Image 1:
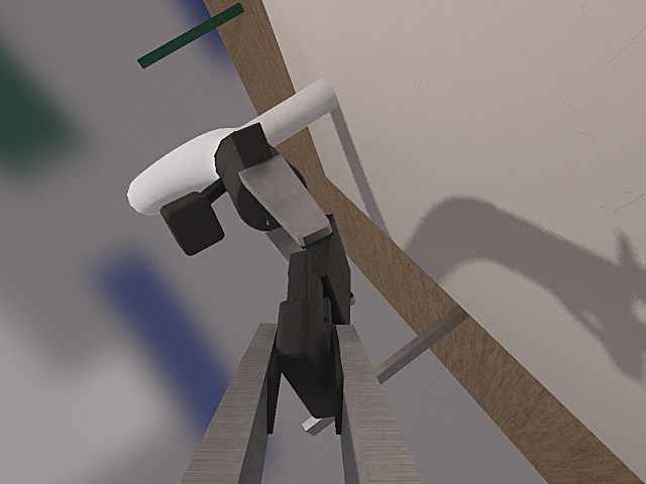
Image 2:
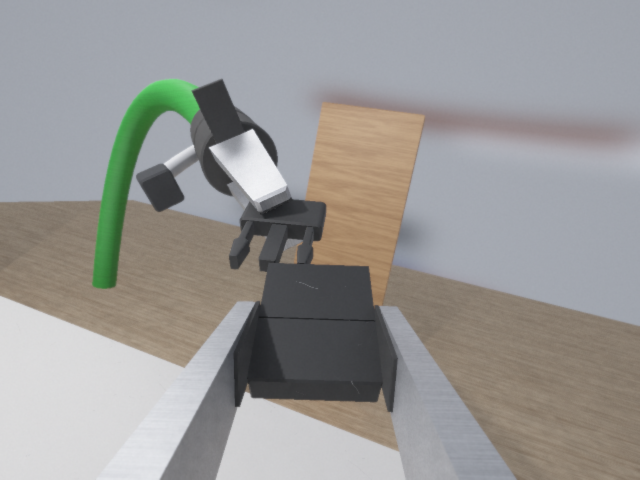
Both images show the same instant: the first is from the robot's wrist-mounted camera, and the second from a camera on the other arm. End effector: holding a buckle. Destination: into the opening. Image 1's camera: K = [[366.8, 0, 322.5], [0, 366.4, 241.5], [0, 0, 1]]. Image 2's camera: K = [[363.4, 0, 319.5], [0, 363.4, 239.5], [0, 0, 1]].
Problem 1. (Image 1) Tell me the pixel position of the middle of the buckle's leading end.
(311,279)

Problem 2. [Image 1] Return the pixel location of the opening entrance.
(326,309)

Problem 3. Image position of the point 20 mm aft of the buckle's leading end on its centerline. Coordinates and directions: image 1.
(311,317)

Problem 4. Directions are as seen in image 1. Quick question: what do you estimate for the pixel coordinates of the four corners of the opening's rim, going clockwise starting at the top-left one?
(305,281), (324,277), (346,335), (328,338)

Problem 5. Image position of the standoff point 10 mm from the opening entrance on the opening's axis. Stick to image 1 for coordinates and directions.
(325,326)

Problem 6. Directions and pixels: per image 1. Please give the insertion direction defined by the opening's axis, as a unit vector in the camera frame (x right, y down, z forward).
[0.07, -0.58, 0.81]

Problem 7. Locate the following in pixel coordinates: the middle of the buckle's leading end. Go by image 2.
(267,266)

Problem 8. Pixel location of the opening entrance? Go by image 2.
(318,274)

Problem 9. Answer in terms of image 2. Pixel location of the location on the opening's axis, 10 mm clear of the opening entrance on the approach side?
(318,258)

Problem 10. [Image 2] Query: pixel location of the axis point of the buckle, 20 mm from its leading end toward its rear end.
(277,238)

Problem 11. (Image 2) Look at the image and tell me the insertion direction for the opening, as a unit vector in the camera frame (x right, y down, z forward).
[-0.02, 0.64, -0.77]

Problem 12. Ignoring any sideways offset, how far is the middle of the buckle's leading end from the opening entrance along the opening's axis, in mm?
3.5 mm

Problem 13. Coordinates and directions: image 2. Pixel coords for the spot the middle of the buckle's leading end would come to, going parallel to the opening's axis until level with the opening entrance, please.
(266,271)

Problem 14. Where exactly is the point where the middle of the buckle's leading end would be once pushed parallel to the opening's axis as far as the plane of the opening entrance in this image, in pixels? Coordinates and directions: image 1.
(312,274)

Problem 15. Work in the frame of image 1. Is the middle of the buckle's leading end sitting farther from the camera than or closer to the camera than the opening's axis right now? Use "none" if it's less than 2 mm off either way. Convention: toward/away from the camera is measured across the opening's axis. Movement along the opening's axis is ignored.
closer

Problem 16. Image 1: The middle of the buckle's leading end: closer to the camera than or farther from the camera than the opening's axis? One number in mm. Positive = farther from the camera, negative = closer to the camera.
-20.6

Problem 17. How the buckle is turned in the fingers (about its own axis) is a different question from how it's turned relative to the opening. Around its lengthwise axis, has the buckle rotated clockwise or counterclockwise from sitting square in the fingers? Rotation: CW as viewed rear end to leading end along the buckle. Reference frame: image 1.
counterclockwise

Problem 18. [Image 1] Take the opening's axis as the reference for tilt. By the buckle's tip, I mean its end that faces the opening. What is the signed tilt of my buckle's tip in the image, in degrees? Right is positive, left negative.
-5°

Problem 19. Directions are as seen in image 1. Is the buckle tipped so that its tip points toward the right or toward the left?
Its tip points toward the left.

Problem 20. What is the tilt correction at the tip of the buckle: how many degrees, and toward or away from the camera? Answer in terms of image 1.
4° away from the camera

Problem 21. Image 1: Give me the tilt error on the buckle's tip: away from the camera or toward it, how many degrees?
Toward the camera, 4°

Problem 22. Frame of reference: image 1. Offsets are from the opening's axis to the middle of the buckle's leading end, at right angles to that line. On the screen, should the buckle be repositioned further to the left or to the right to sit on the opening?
It should be repositioned further to the right.

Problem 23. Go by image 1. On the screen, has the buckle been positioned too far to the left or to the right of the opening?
It has been positioned too far to the left.

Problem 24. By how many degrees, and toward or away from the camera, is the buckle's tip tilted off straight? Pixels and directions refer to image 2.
3 degrees, toward the camera.

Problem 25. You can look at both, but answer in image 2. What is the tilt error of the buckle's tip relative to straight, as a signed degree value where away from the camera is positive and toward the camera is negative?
-3°
